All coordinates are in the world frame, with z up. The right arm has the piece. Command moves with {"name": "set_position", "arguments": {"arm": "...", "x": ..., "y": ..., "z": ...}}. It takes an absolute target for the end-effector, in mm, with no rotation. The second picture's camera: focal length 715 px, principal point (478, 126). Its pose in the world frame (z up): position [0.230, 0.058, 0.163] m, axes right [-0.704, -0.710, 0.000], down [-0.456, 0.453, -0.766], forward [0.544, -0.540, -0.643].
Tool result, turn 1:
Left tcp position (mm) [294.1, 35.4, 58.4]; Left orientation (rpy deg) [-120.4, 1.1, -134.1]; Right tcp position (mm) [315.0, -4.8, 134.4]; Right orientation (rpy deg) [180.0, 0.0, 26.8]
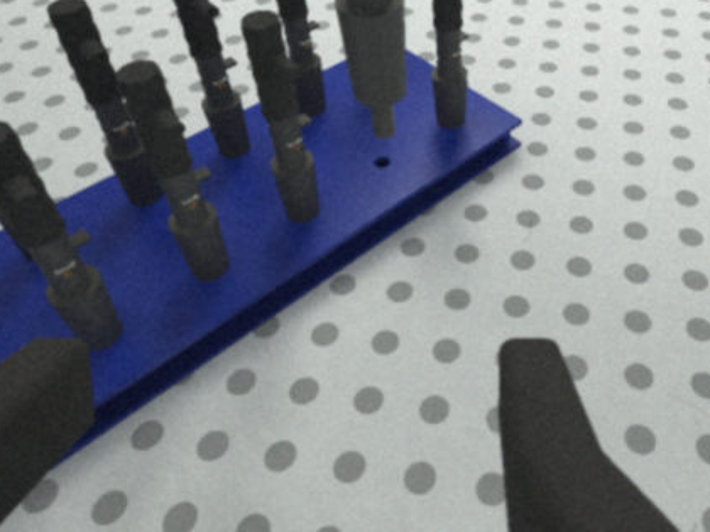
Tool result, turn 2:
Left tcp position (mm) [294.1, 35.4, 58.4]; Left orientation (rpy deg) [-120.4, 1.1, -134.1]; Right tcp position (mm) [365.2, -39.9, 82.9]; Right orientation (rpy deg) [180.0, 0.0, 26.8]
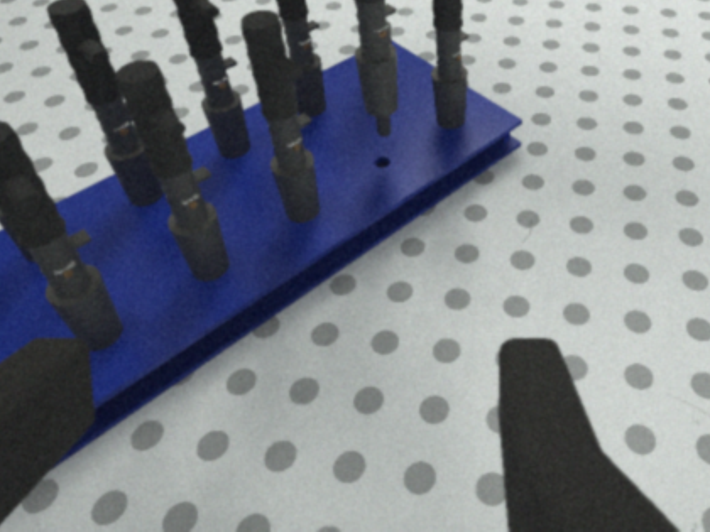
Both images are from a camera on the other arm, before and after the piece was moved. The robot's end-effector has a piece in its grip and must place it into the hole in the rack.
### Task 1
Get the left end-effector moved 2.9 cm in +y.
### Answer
{"name": "set_position", "arguments": {"arm": "left", "x": 294.1, "y": 64.4, "z": 58.4}}
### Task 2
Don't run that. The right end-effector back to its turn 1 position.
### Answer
{"name": "set_position", "arguments": {"arm": "right", "x": 315.0, "y": -4.8, "z": 134.4}}
